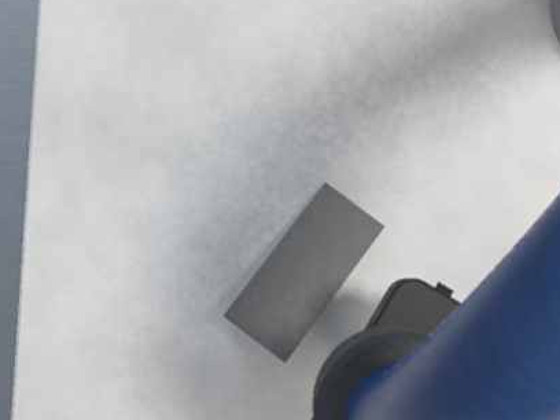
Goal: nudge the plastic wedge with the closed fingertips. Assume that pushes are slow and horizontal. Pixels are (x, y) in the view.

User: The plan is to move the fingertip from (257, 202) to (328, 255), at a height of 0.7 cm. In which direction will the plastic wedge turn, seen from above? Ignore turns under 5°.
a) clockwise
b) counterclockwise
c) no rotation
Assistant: a
